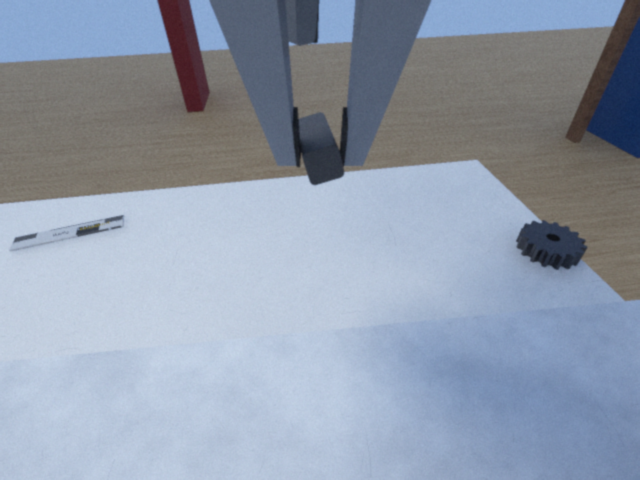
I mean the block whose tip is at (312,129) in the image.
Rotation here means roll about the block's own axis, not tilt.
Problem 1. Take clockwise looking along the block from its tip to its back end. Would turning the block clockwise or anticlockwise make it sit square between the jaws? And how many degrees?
15 degrees anticlockwise

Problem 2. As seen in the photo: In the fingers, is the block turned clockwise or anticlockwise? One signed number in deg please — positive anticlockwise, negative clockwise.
15

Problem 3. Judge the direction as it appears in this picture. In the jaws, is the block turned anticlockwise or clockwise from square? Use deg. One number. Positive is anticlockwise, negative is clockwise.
15

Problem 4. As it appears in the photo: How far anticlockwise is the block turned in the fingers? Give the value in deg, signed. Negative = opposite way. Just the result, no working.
15
